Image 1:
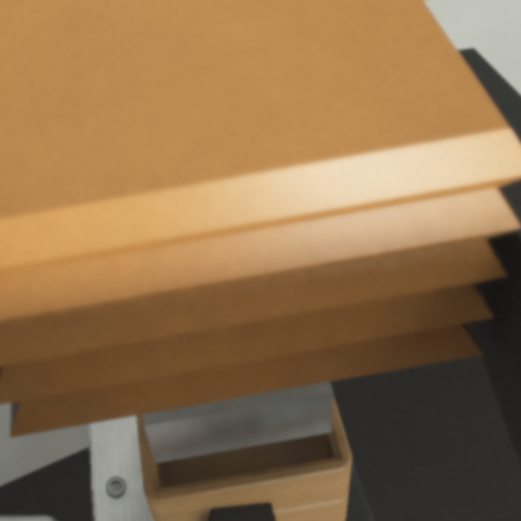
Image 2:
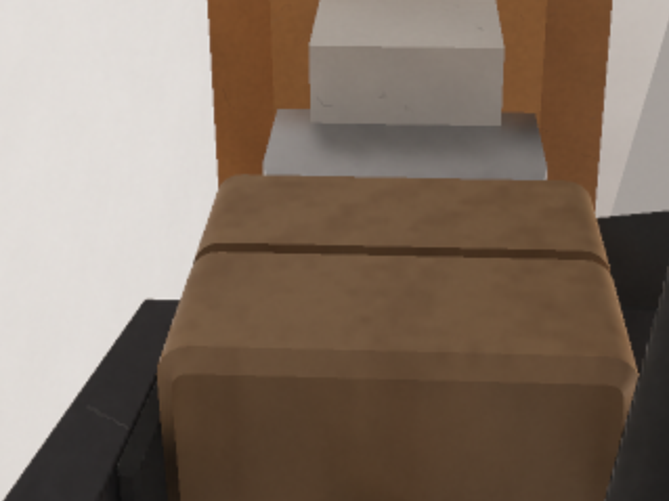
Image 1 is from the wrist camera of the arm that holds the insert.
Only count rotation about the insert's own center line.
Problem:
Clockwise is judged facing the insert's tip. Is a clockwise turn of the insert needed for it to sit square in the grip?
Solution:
no
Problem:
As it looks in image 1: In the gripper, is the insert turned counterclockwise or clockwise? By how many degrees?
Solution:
counterclockwise, 4°
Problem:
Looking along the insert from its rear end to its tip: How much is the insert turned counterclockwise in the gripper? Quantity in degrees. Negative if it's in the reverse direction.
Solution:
4
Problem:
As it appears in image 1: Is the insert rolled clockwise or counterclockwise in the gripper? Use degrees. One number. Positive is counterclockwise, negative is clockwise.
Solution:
4
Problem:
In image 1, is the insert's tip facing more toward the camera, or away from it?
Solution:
away
